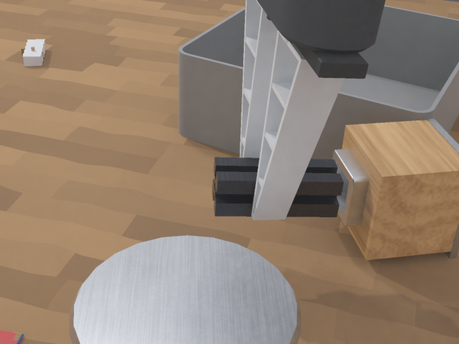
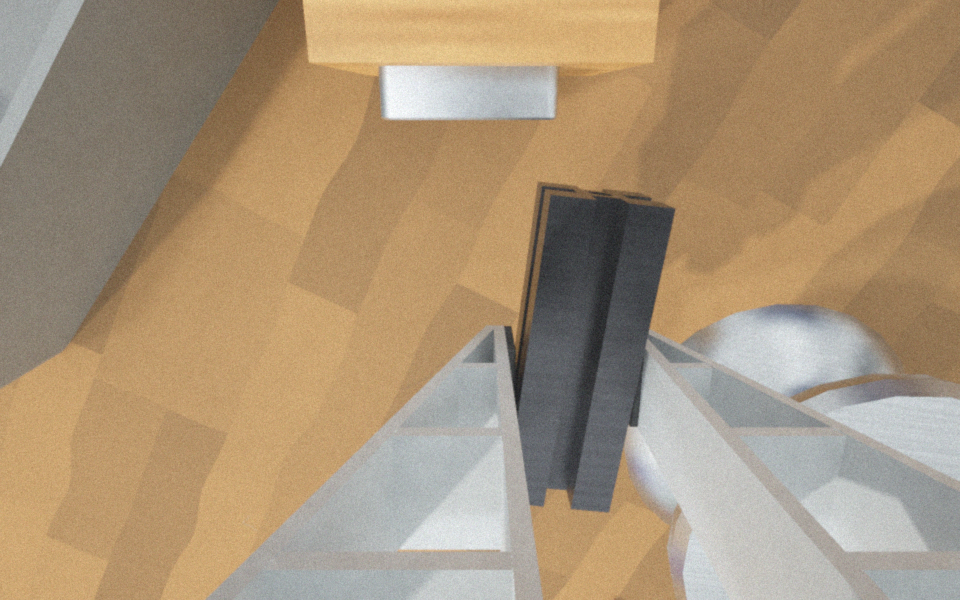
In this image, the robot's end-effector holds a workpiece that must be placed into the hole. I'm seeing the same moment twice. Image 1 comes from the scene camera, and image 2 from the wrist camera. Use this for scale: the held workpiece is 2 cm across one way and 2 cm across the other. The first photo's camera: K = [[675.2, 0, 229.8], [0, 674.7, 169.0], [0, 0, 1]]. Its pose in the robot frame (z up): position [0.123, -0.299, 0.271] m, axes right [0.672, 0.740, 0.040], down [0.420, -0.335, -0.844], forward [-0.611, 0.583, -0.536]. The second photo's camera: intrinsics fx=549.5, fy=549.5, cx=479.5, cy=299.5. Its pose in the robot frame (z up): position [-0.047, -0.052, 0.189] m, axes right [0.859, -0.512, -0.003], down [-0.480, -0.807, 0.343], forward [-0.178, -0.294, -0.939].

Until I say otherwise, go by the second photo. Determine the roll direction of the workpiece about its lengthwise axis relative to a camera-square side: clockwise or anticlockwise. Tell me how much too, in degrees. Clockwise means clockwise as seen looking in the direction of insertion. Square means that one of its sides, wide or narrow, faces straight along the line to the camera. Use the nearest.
Clockwise, 13.0 degrees
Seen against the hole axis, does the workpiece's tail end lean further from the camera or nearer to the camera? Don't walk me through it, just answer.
Nearer
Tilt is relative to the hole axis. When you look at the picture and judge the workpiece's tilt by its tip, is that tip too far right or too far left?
The tip is too far right.
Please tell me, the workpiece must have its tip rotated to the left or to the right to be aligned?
To the left.
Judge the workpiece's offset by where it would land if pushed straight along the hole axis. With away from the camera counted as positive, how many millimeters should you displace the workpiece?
14.2 mm
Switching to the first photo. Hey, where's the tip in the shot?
(335, 188)
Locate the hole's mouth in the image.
(339, 187)
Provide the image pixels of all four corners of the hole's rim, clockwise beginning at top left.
(335, 160), (348, 182), (343, 215), (330, 192)
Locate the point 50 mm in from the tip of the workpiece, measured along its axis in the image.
(231, 186)
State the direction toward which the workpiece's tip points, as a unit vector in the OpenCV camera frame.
[0.99, 0.02, 0.12]
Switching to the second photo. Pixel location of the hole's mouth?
(470, 117)
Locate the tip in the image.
(600, 193)
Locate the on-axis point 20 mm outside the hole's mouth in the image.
(471, 218)
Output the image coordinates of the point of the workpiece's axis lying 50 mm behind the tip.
(556, 441)
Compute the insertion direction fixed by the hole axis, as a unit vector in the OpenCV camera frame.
[0.00, -0.94, -0.34]
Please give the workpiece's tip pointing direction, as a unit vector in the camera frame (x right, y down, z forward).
[0.11, -0.95, -0.31]
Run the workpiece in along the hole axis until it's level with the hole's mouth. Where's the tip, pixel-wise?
(605, 120)
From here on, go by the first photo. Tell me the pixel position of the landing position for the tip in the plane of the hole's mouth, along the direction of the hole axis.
(359, 186)
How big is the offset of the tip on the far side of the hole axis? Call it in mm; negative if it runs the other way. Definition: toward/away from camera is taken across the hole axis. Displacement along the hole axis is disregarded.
-28.1
